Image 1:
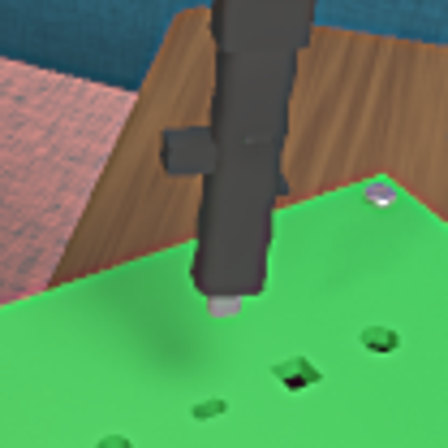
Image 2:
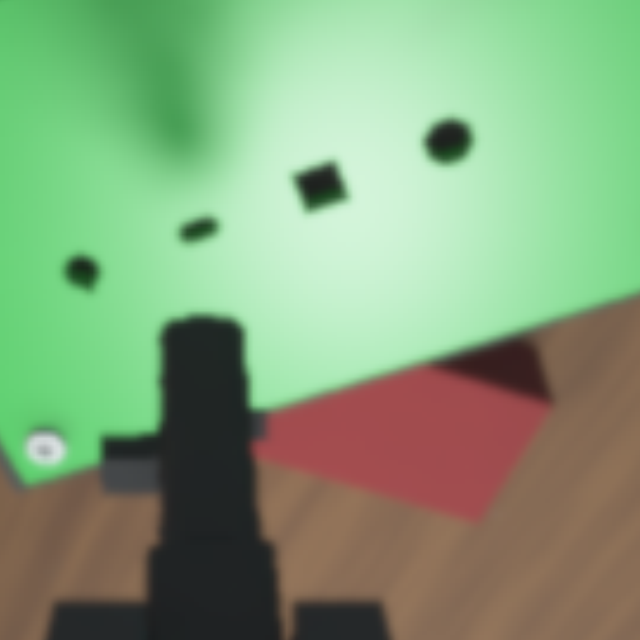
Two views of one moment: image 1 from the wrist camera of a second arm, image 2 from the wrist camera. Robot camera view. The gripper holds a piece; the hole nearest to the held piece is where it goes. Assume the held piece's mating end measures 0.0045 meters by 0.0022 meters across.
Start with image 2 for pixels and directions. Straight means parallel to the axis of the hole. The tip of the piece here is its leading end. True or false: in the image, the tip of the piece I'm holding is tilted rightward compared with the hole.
False
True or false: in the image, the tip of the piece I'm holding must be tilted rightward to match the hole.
True
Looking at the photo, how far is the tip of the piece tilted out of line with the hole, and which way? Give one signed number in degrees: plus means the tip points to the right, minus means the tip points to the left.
-2°
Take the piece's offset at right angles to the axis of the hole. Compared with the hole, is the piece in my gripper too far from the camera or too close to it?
It's too far from the camera.
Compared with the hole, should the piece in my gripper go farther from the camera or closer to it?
It should go closer to the camera.
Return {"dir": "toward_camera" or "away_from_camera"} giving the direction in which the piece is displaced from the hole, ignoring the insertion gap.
{"dir": "away_from_camera"}
